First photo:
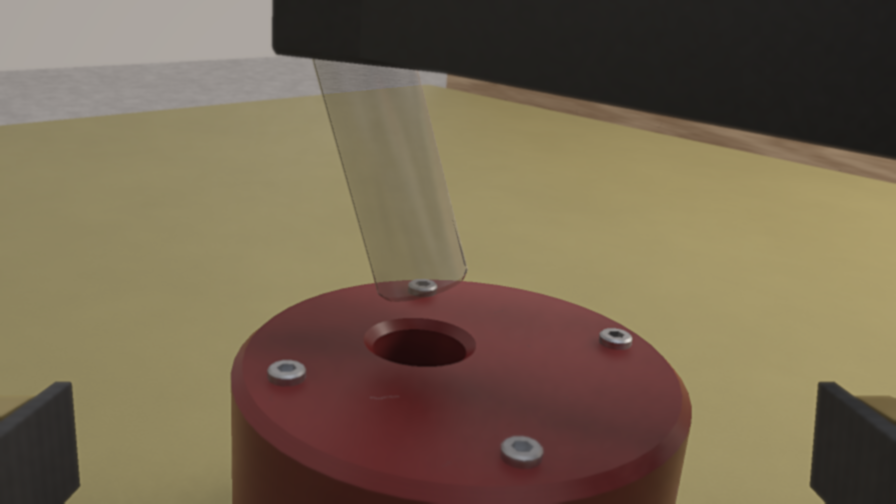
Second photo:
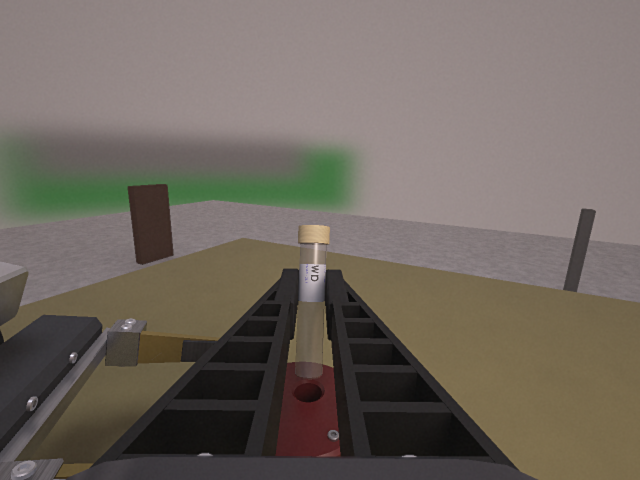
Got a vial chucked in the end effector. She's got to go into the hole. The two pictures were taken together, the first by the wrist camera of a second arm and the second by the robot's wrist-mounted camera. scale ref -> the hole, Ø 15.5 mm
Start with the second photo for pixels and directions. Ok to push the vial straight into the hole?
Not yet. Swing the vial's top 19° toward the viewer, pivoting on its tip. Then push it straight in.
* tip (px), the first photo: [424, 286]
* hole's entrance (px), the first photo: [420, 341]
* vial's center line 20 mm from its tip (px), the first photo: [391, 164]
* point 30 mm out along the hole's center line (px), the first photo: [432, 161]
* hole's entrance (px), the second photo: [308, 390]
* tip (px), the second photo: [308, 375]
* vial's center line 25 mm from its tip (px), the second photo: [310, 328]
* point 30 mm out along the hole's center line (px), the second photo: [309, 341]
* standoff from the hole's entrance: 9.7 mm
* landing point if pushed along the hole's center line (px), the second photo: [308, 390]
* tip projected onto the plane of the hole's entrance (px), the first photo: [420, 340]
